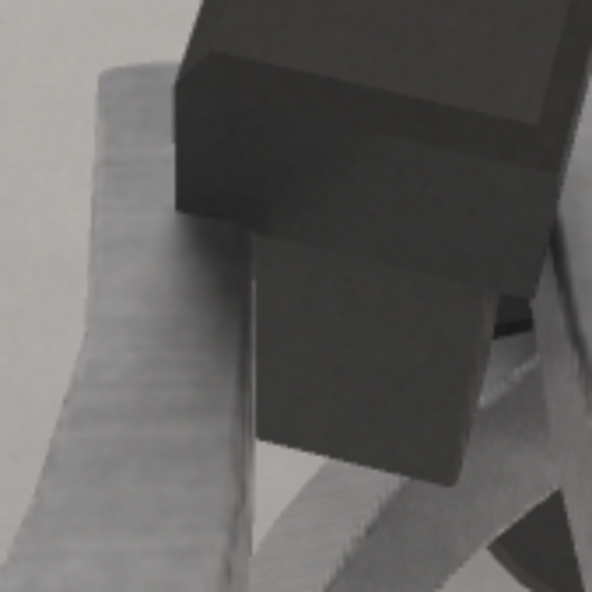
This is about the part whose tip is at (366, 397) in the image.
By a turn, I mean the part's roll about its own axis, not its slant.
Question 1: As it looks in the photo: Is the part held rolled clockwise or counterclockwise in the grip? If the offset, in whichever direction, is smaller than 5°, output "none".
Clockwise
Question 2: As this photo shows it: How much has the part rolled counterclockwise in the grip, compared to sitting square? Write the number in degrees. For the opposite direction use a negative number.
-15.7
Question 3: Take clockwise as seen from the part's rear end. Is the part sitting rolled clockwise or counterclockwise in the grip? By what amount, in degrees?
Clockwise, 15.7°
